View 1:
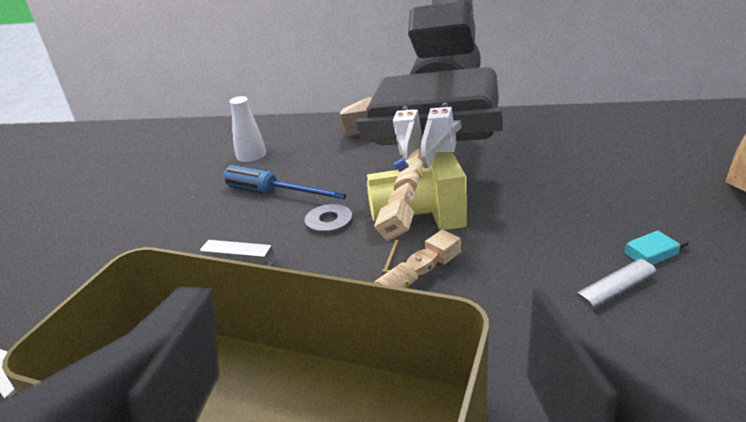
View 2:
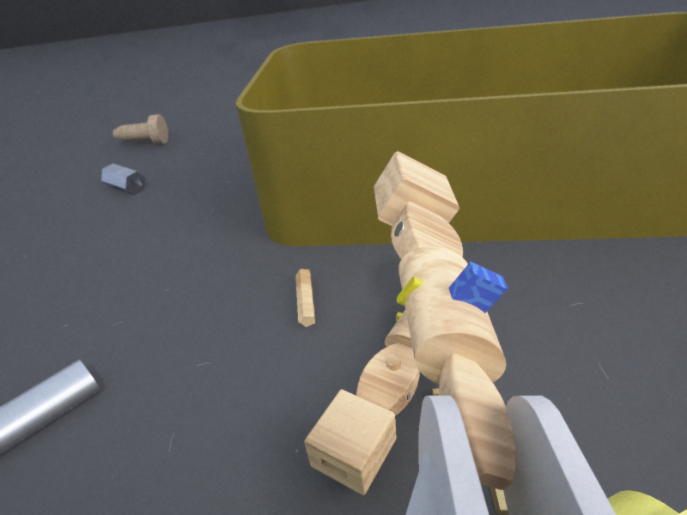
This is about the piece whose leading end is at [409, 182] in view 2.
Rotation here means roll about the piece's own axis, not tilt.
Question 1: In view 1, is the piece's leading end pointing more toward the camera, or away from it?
toward

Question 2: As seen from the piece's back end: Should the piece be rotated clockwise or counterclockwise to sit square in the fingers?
counterclockwise

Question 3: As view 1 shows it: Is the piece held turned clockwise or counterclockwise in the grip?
counterclockwise
